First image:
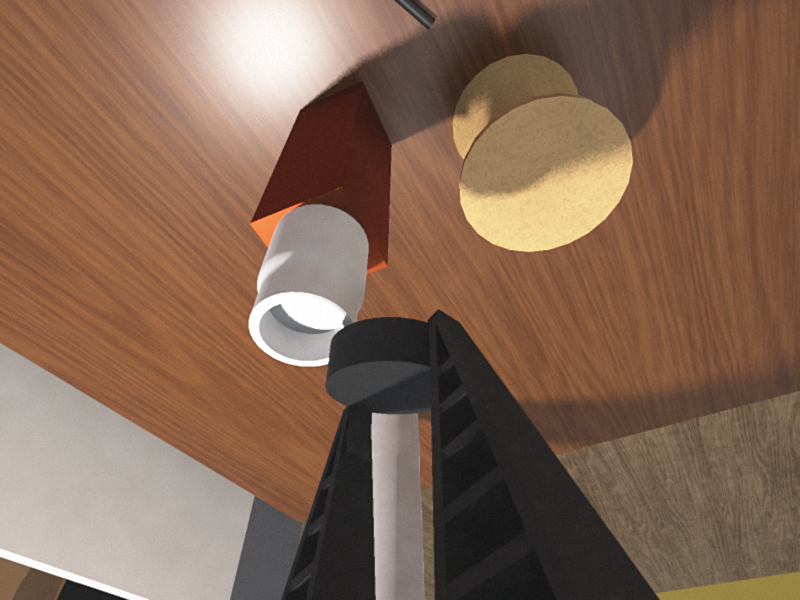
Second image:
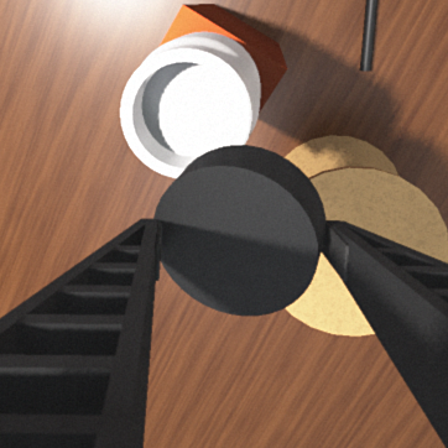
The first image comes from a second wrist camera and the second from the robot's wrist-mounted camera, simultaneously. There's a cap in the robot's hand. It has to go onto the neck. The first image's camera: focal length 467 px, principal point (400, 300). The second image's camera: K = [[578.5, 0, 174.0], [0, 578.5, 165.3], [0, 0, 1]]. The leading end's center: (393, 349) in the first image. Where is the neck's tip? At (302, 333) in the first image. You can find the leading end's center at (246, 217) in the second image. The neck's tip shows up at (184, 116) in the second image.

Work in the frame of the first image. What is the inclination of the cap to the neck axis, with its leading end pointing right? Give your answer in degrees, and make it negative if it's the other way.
-1
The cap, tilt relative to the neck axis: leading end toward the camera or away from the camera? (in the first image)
toward
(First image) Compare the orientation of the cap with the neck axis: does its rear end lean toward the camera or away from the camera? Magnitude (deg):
away, 14°
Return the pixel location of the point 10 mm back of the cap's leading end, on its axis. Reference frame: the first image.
(392, 376)
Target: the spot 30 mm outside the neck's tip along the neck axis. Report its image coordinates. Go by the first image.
(286, 405)
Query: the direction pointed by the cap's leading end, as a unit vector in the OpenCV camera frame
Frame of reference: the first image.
[0.02, -0.83, 0.56]
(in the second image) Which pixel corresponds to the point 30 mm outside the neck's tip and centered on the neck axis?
(167, 141)
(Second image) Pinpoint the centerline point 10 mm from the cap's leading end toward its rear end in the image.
(236, 235)
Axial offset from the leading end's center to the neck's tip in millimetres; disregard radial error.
6 mm
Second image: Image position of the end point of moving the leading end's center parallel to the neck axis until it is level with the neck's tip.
(246, 209)
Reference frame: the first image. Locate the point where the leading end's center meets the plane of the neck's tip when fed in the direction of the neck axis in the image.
(393, 336)
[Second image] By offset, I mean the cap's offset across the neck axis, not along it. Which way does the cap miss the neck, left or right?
right
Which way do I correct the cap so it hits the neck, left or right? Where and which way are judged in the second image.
left
